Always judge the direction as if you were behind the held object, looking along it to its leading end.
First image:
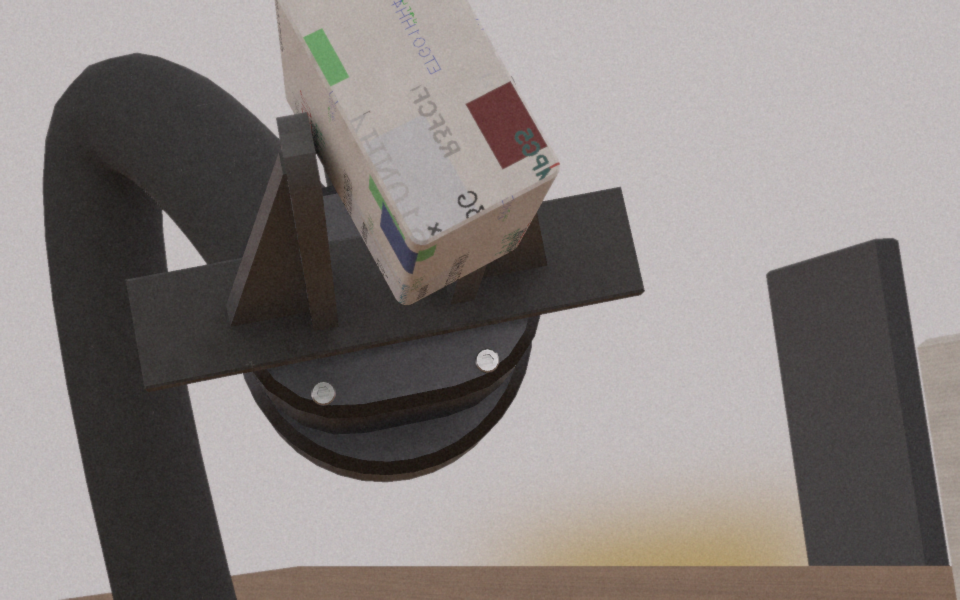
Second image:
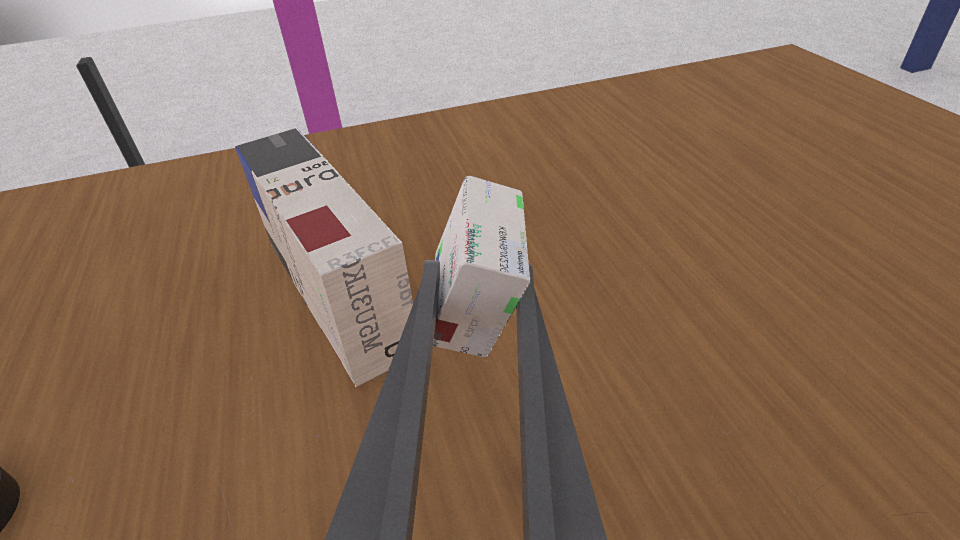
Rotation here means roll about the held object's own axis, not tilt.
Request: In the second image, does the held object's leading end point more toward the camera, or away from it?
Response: away
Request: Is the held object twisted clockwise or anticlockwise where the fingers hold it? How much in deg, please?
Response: clockwise, 17 degrees
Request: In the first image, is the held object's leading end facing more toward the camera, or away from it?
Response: toward
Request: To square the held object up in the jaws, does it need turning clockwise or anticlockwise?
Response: anticlockwise
